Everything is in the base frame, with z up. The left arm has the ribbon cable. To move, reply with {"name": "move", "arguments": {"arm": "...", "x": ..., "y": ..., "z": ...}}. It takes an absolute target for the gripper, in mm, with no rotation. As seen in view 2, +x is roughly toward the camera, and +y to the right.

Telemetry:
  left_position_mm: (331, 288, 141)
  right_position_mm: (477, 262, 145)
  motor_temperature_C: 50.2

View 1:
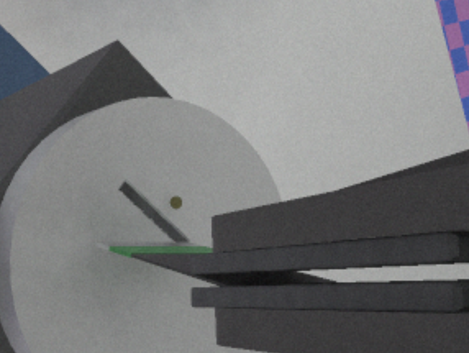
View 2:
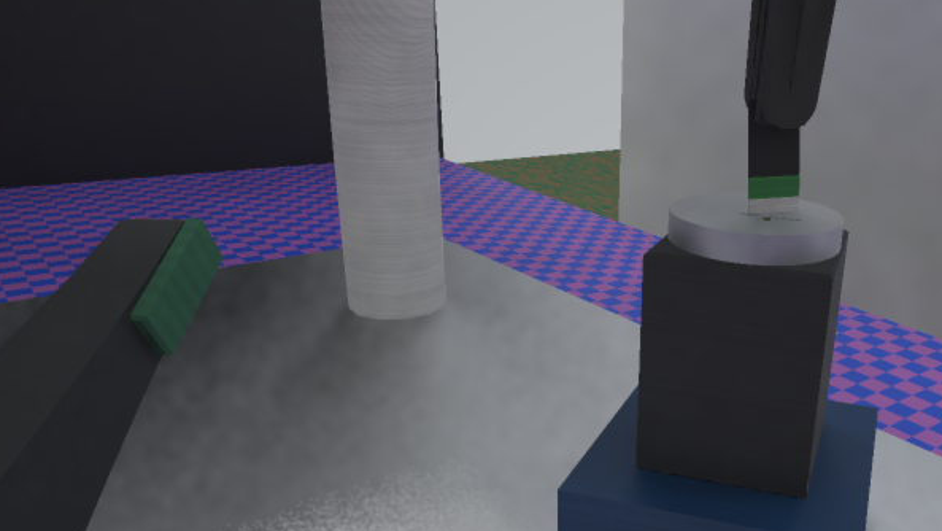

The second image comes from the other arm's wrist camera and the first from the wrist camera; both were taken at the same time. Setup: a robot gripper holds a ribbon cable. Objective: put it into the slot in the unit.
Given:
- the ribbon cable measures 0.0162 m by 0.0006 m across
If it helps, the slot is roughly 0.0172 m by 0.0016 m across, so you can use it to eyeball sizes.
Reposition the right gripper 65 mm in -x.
{"name": "move", "arguments": {"arm": "right", "x": 412, "y": 262, "z": 145}}
